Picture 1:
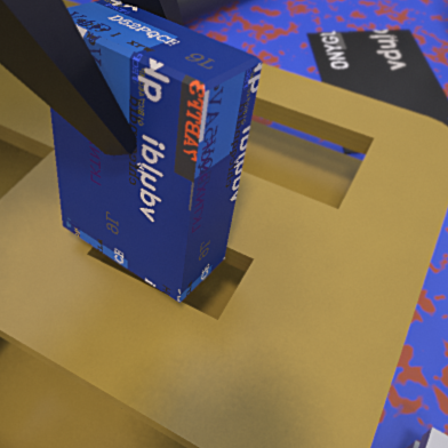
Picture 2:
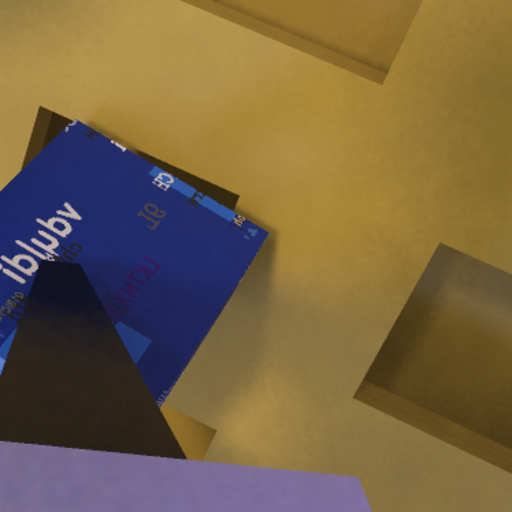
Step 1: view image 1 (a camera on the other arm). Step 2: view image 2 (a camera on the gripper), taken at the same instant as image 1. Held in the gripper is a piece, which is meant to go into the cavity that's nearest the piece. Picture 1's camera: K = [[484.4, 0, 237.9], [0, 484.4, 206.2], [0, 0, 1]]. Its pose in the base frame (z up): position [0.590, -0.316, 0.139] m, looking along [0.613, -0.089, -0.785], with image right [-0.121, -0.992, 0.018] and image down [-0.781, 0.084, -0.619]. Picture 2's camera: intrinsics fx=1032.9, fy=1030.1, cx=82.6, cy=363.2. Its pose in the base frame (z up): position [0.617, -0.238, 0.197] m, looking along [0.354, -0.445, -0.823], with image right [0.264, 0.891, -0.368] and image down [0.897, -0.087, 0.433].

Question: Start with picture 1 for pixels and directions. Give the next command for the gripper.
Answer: Tilt the piece's back end 11° to the left and 9° nearer to the camera, pivoting on its leading end. Roll it 6° anticlockwise, as seen from its back end. Move the piece 5.9 mm to the right and 3.6 mm nearer to the camera. Then slide it straight in.
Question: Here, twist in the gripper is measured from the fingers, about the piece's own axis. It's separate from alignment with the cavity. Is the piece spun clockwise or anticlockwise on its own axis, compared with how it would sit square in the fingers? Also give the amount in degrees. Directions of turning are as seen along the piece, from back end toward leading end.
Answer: 16° clockwise
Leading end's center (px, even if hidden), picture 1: (143,245)
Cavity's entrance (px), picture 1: (170,256)
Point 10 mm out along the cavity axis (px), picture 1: (166,233)
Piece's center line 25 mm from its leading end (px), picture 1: (146,163)
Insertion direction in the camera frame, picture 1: [-0.02, 0.62, 0.78]
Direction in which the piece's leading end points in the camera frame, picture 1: [-0.15, 0.76, 0.63]
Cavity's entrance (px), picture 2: (120,198)
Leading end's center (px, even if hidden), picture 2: (154,211)
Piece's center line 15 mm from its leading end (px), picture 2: (116,258)
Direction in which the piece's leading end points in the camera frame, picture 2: [0.45, -0.60, 0.66]
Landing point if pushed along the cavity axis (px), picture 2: (158,207)
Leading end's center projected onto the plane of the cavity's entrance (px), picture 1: (144,249)
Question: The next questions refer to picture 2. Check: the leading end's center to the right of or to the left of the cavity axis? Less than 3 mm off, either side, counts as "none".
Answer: Right
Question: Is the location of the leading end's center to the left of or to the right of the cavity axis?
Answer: Right
